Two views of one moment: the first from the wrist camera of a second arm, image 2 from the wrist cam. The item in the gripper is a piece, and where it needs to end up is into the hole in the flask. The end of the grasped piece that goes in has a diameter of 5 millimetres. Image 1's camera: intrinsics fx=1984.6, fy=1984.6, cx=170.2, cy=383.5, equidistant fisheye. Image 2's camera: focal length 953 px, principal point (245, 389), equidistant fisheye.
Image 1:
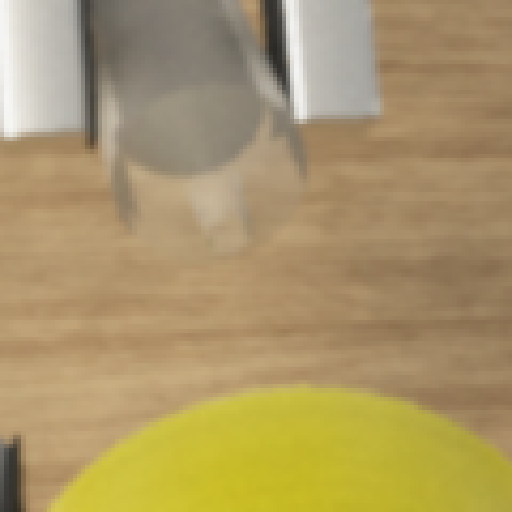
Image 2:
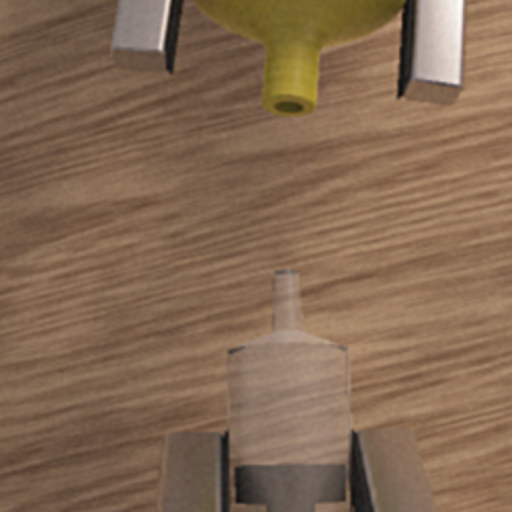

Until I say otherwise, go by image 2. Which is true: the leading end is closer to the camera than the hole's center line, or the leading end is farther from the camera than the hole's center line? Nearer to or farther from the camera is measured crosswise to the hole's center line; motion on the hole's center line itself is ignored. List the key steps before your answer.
Image 2: leading end at (286, 272), hole at (288, 107)
Image 1: leading end at (230, 235), hole at (267, 447)
Let g be the gap along the axis, d the offset away from image 2's camera, and s the offset to the right in image 2
s ≈ 1.4 mm
In image 2 it looks 26.8 mm out along the axis: 0.92 g + 0.39 d = 26.8
In image 1 it looks 20.0 mm out along the axis: 0.55 g - 0.82 d + 0.14 s = 20.0
Solving: g = 30.7 mm, d = -3.6 mm
Answer: closer

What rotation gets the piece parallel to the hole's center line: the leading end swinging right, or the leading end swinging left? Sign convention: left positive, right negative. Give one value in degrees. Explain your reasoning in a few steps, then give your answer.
Leading end at (286, 272)
30 mm back along its center line: (290, 457)
If it were straight, that would be at (273, 456)
The difference has a component of 16.9 px right
At about 6.28 px/mm, that's 16.9 / 6.28 = 2.7 mm
Its tail end leans asin(2.7 / 30) = 5° that way, so its leading end points left
Answer: -5

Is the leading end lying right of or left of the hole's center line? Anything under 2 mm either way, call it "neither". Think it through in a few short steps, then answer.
Leading end at (286, 272), hole at (288, 107)
Gap along the axis ≈ 30.5 mm
Pushed straight in, it lands at (297, 99)
Its miss has a component of 8.0 px right
Scale that way ≈ 5.8 px/mm
Offset = 8.0 / 5.8 = 1.4 mm
Answer: neither
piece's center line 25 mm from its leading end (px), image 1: (193, 126)
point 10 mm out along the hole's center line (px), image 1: (258, 383)
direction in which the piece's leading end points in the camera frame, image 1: [0.12, 0.52, -0.85]
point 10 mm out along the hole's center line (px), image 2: (285, 160)
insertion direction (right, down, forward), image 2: [0.07, -0.99, 0.10]
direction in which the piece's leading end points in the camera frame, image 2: [-0.02, -1.00, 0.10]
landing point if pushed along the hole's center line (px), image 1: (253, 410)
